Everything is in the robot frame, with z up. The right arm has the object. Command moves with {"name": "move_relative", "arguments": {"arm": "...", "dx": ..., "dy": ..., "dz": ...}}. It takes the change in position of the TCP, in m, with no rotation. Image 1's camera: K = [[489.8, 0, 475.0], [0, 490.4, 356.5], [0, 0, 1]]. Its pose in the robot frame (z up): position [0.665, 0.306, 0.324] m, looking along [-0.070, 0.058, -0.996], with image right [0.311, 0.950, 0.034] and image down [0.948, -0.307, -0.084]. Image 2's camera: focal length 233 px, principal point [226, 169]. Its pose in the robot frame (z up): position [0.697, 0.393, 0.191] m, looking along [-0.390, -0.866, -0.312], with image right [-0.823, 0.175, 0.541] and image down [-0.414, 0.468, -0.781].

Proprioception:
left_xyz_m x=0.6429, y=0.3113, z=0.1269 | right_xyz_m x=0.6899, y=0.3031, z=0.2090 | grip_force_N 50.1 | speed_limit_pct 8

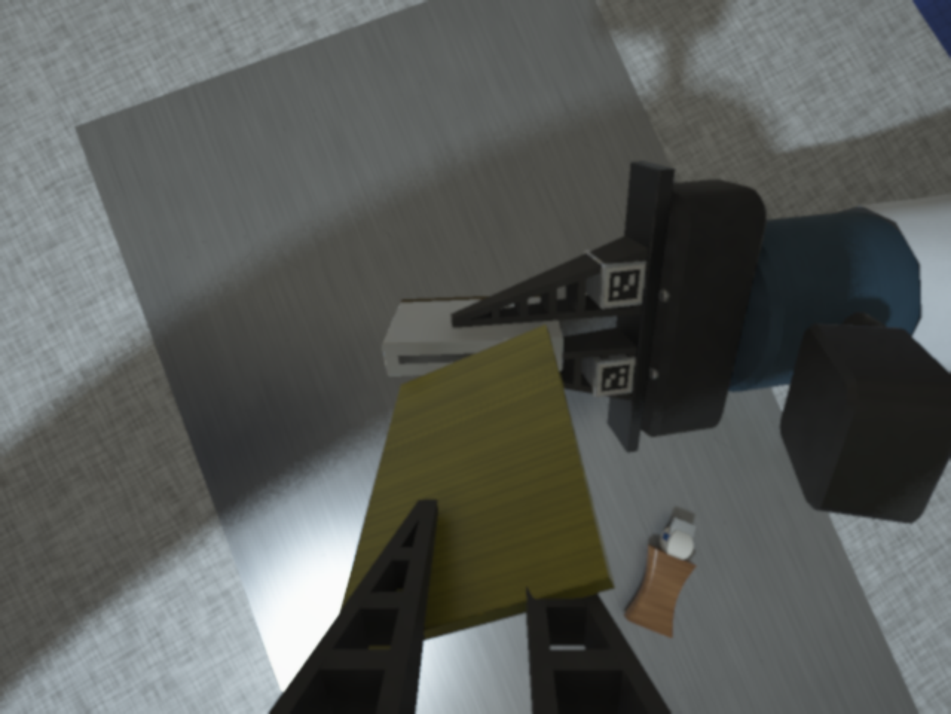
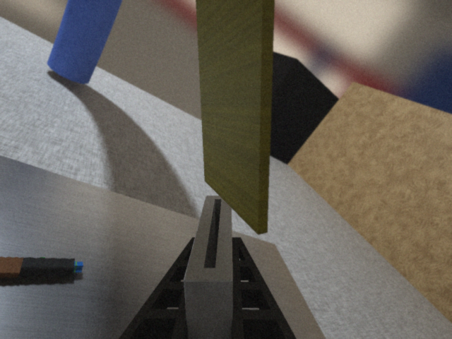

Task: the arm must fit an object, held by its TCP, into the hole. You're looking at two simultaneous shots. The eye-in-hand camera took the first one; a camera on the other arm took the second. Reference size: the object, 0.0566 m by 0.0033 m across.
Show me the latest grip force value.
50.1 N

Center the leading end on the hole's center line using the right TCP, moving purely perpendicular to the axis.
{"name": "move_relative", "arguments": {"arm": "right", "dx": 0.0044, "dy": -0.0018, "dz": -0.0032}}
